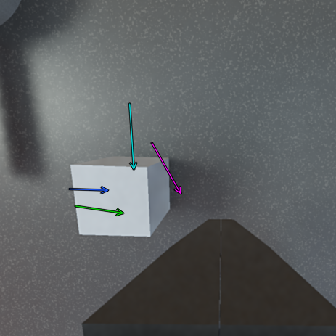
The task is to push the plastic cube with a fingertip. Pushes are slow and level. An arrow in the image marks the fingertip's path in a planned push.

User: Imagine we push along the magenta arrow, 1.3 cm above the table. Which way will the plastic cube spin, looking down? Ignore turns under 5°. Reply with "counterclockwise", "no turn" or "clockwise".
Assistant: clockwise
